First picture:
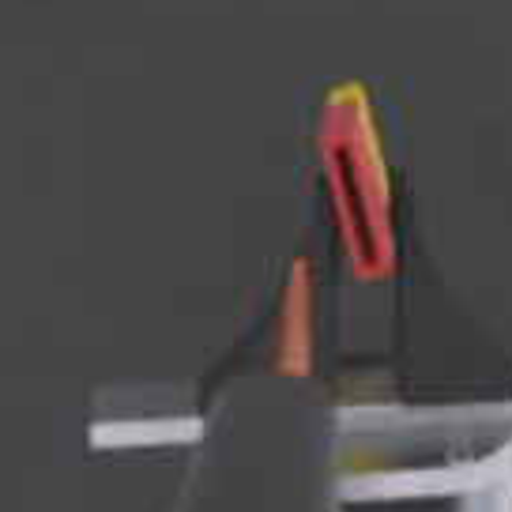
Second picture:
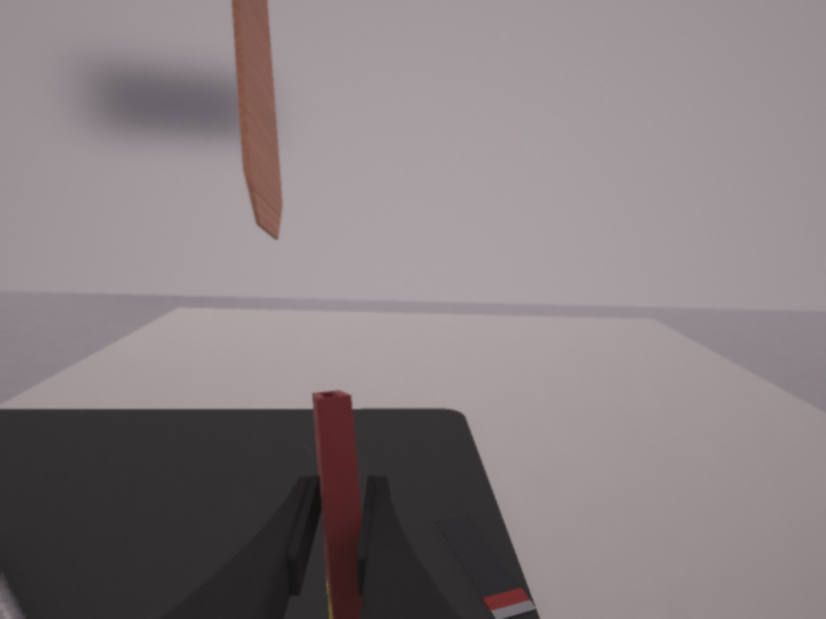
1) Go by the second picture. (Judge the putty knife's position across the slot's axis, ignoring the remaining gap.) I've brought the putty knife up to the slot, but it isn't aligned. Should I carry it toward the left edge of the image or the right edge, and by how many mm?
The right edge, 8.8 mm
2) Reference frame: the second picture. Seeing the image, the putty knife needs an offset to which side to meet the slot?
The right
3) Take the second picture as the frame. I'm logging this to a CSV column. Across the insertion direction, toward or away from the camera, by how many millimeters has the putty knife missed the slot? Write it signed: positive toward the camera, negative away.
6.4
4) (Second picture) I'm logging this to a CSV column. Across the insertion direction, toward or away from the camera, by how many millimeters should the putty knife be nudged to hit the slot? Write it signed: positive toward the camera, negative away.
-6.4
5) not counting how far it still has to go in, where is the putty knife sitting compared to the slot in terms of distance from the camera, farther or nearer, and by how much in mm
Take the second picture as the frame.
nearer, 6.4 mm
